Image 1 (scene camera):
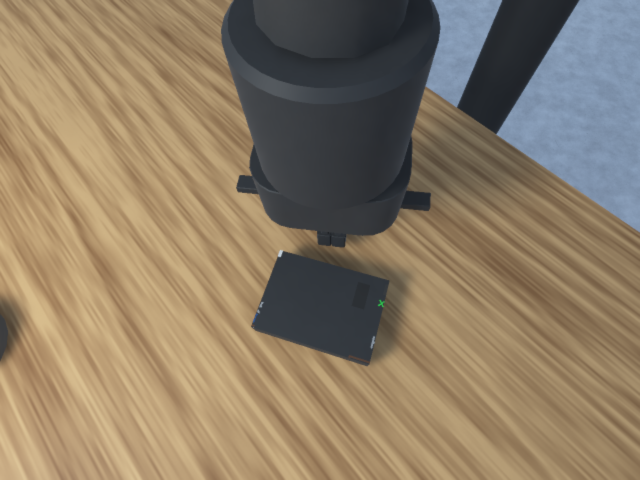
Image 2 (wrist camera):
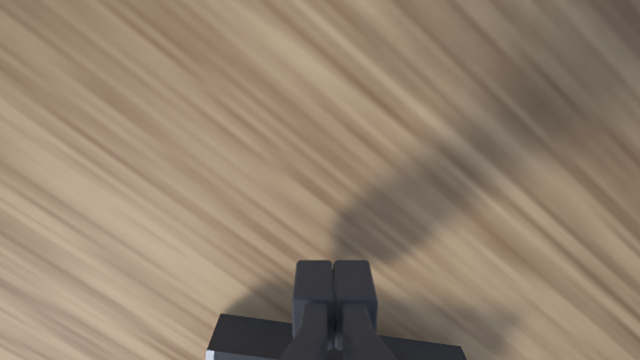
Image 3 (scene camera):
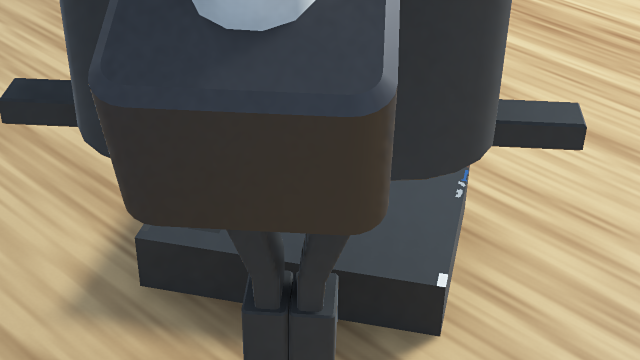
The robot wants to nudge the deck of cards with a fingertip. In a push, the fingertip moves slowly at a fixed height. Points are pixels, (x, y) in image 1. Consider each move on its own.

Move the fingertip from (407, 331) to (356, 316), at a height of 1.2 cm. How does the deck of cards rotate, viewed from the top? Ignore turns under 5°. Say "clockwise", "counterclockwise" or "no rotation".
no rotation

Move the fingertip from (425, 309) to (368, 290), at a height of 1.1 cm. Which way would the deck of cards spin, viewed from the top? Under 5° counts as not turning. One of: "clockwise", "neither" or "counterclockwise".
counterclockwise

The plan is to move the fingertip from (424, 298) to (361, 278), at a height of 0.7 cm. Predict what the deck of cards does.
It slides, and turns counterclockwise by about 20° (seen from above).
